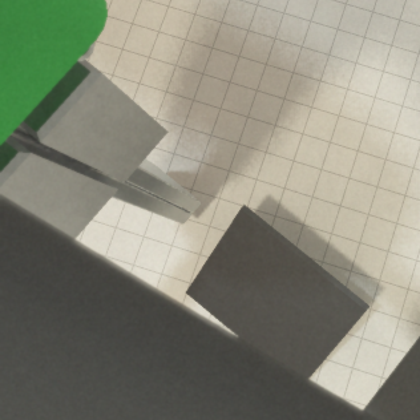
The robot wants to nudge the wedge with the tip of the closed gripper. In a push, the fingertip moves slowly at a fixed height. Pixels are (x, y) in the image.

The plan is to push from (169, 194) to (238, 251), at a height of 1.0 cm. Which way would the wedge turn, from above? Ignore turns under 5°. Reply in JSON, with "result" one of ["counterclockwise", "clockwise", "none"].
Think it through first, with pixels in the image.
In the image, it goes mostly right.
The center of mass is at (283, 288).
The push's line passes through the center of mass.
Pushing right, through the center of mass, slides it with almost no turn.
Answer: {"result": "none"}
